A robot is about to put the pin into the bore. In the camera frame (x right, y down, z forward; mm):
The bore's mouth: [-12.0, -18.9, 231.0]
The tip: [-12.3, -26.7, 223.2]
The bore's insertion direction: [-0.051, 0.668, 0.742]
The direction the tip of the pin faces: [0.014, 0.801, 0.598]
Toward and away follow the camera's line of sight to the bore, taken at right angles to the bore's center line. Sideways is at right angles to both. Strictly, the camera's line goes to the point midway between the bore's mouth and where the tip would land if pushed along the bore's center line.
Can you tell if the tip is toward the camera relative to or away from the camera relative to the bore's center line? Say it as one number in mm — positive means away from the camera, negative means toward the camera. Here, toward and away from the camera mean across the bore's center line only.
+0.5
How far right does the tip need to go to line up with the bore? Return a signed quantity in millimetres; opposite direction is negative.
+0.9
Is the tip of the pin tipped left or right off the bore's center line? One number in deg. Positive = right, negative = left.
+3.4
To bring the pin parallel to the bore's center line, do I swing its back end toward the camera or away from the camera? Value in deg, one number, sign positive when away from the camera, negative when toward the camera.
-11.4
